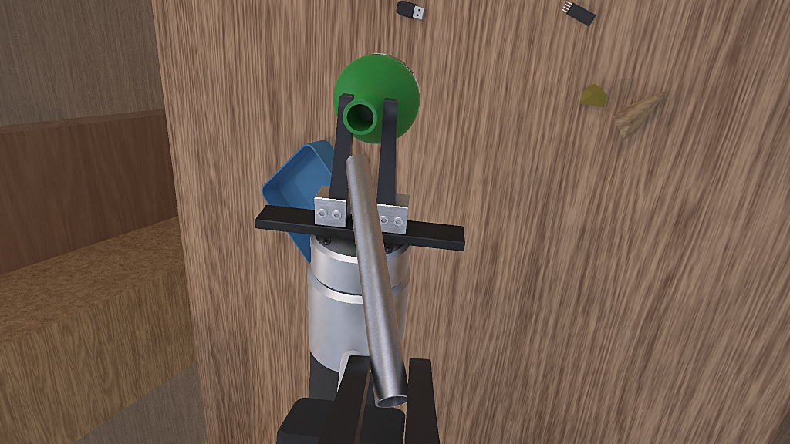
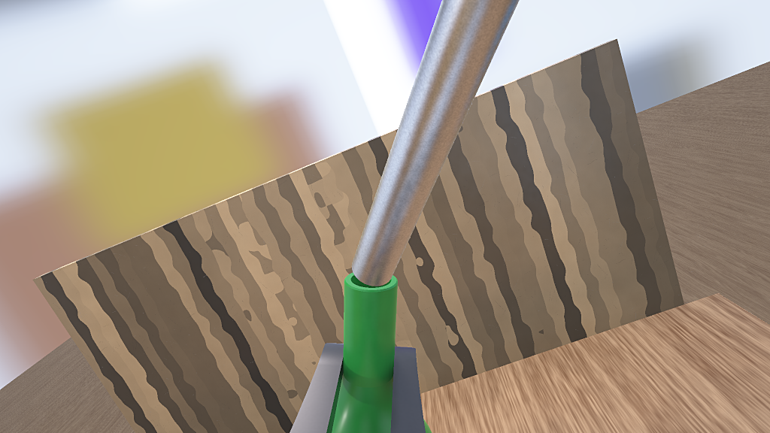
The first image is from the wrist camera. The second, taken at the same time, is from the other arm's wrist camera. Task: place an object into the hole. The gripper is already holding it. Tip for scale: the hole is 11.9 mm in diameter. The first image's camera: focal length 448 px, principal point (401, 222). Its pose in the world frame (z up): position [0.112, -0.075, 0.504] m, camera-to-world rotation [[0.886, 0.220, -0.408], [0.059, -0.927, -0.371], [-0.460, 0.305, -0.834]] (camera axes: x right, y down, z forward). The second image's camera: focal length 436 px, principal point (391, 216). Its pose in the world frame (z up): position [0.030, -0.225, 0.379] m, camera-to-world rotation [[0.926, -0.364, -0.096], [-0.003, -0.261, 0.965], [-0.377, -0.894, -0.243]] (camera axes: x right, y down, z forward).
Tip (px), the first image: (357, 163)
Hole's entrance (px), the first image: (360, 117)
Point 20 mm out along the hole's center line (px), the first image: (353, 125)
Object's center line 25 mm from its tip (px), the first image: (364, 206)
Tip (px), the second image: (372, 268)
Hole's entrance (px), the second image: (371, 279)
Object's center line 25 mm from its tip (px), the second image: (401, 196)
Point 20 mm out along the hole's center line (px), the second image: (372, 213)
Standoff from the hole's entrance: 10.6 mm
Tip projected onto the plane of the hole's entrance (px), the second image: (371, 307)
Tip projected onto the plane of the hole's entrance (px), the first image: (361, 157)

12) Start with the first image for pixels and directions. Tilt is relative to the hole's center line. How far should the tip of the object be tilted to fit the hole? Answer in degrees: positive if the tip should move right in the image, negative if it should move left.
+12°

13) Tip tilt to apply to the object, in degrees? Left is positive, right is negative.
-12°

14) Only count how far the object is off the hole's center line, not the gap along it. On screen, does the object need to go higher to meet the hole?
Yes

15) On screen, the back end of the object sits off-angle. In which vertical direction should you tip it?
Up

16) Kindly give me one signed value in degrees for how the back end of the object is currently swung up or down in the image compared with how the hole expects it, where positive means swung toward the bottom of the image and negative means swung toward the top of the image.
+29°

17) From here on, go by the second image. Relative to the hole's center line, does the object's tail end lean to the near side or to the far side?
Near side

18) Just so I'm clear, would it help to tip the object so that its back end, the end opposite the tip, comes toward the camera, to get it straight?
No
